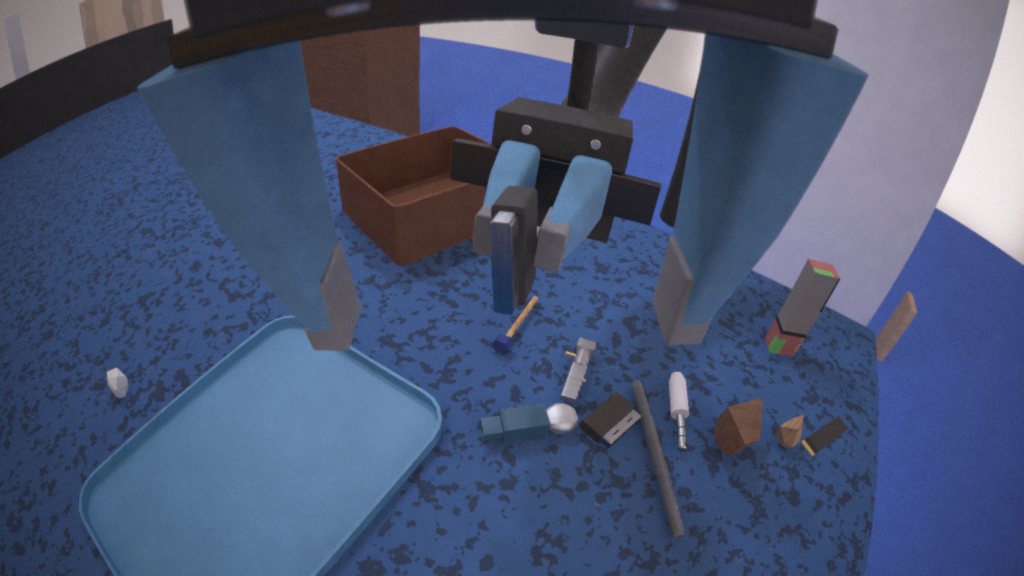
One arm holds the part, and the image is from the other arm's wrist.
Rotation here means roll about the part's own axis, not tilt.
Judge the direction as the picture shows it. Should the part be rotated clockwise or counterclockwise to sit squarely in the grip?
clockwise
